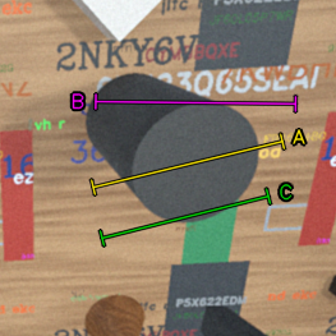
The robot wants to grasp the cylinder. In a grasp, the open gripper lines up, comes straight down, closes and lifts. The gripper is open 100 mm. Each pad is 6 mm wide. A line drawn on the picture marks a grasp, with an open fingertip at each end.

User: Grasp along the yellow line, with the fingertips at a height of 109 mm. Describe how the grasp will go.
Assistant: It's held firmly, and lifts cleanly.
